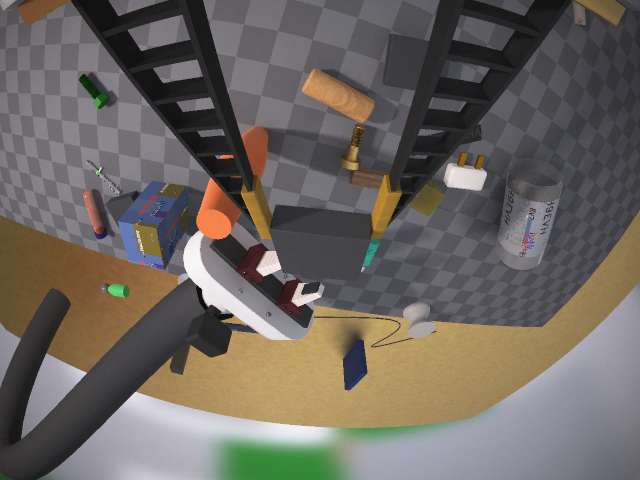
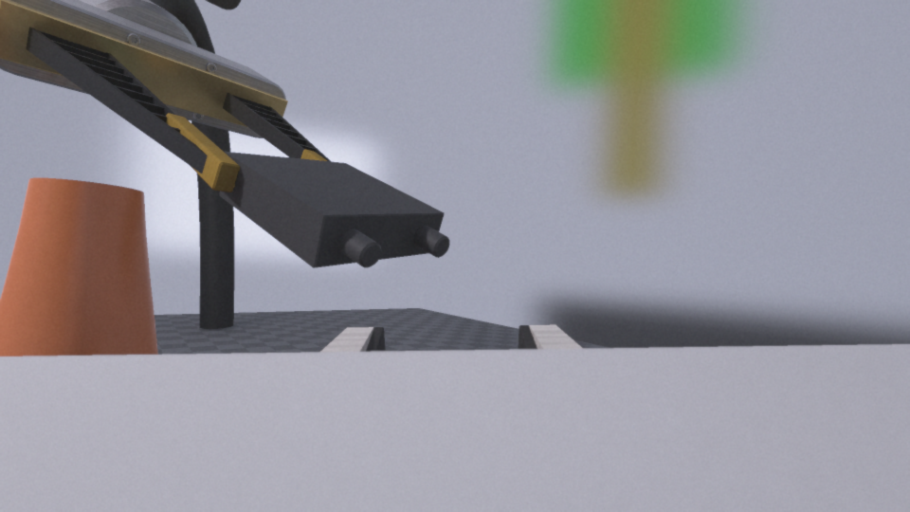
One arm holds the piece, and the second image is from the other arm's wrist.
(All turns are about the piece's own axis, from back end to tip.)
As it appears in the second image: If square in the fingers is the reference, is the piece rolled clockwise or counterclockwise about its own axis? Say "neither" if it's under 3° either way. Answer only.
Counterclockwise
